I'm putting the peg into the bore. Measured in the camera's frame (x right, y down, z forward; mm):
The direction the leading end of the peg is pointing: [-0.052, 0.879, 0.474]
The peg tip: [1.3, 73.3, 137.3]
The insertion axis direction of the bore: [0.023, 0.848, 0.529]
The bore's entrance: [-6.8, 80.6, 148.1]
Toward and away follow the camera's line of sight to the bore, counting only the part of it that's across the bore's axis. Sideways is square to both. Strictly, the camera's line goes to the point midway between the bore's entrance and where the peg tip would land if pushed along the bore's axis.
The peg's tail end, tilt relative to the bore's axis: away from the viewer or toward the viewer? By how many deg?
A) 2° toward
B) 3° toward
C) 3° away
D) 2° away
C
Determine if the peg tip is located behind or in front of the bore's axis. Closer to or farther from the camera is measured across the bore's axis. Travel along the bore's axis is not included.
in front
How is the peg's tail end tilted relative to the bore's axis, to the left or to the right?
right
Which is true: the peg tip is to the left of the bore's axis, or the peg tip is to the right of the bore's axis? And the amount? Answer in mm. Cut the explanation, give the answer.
7.9 mm right
